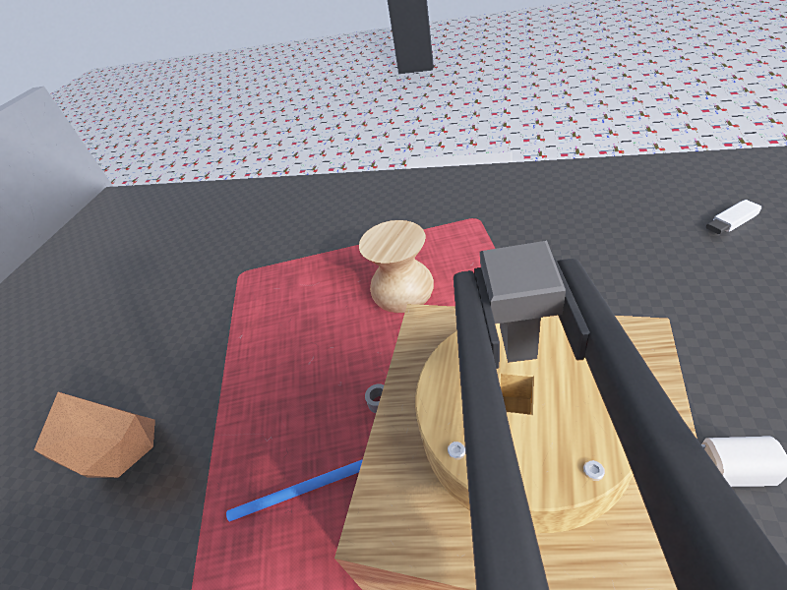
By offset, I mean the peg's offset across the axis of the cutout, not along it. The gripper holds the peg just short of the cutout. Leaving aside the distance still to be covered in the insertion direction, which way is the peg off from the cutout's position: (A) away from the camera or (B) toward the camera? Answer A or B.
A

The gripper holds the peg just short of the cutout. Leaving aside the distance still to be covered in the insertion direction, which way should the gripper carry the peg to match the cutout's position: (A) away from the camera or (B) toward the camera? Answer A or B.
B

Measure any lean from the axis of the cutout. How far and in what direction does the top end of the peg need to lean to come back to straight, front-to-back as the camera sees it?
4° away from the camera

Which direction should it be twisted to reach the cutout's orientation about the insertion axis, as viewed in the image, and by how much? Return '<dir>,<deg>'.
clockwise,14
